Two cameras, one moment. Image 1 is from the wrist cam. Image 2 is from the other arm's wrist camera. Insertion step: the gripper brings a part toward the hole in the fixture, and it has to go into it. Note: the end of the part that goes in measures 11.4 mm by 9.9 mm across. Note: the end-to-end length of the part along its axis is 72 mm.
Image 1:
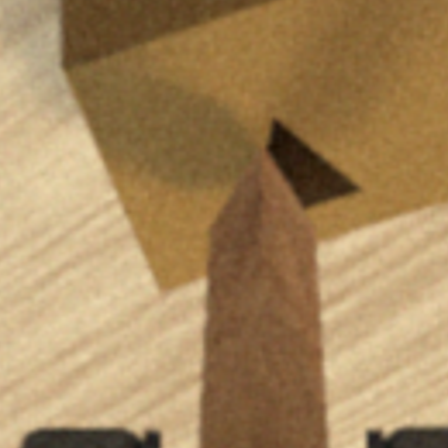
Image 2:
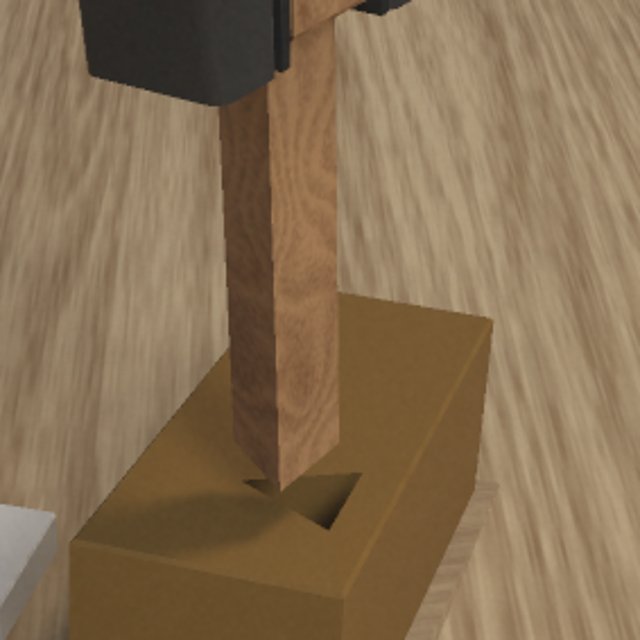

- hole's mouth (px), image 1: (294, 179)
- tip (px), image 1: (262, 199)
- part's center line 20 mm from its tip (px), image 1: (262, 306)
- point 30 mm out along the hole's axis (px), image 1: (334, 343)
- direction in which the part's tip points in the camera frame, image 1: [-0.01, -0.65, 0.76]
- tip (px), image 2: (284, 460)
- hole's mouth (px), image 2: (310, 494)
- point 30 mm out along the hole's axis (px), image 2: (327, 237)
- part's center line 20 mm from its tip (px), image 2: (279, 293)
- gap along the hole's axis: 6 mm
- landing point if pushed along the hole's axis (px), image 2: (281, 505)
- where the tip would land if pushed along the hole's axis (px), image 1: (256, 173)
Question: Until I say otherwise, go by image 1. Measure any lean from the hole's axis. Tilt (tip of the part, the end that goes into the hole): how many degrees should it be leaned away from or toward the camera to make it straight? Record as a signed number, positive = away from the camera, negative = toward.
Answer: -2°
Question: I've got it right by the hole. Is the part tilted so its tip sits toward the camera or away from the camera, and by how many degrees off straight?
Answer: Tip away from the camera, 2°
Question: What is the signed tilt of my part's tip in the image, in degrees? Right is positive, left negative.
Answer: 6°
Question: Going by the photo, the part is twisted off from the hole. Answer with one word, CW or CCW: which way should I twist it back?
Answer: CCW
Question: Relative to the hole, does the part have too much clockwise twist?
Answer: Yes.
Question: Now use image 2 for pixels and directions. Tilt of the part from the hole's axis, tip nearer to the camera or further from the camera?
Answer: further
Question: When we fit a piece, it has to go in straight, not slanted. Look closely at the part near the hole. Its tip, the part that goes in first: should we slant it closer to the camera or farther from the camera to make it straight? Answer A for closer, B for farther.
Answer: A
